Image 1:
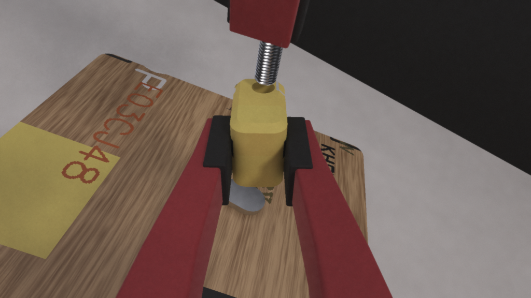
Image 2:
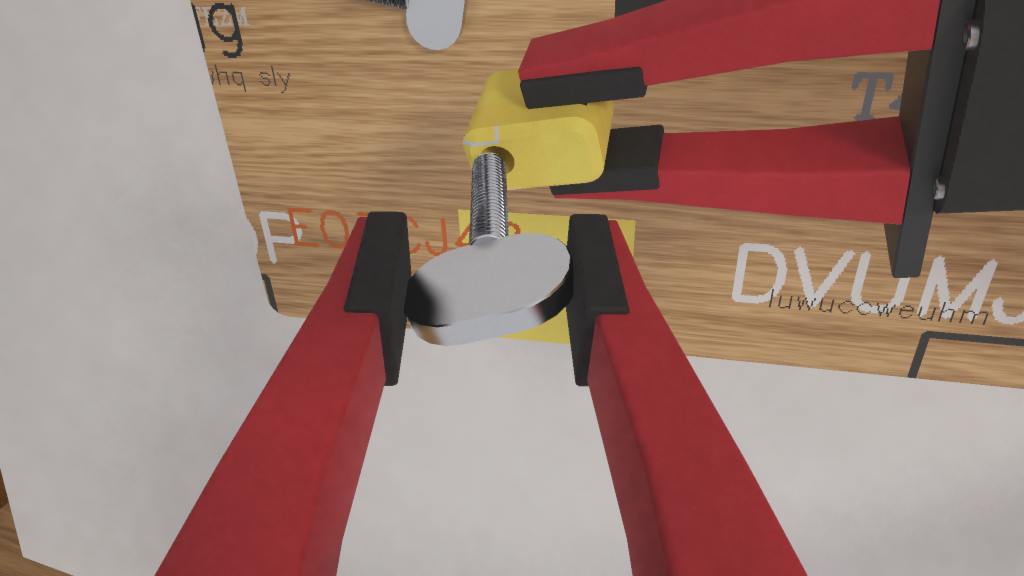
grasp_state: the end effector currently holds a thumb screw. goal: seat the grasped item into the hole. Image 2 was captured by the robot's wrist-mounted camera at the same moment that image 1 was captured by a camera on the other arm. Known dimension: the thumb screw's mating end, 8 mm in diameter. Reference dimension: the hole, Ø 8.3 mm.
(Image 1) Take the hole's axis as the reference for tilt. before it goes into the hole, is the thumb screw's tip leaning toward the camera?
no

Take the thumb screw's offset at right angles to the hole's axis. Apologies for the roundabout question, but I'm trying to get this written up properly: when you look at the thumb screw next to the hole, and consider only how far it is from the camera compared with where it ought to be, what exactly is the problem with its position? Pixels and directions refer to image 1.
It's too far from the camera
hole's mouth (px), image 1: (263, 87)
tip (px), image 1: (265, 78)
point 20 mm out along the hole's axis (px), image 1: (264, 32)
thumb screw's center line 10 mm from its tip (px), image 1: (269, 56)
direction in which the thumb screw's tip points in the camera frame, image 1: [-0.13, 0.57, 0.81]
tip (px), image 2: (489, 167)
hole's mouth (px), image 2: (497, 160)
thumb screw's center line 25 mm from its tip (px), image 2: (488, 228)
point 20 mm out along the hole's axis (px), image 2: (478, 218)
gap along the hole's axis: 3 mm
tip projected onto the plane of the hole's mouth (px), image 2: (492, 158)
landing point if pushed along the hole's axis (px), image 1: (265, 85)

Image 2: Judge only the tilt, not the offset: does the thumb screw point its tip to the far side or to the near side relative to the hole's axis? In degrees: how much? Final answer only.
12.9 degrees to the far side

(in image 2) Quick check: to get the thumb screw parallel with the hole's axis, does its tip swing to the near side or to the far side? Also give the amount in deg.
12.9 degrees to the near side
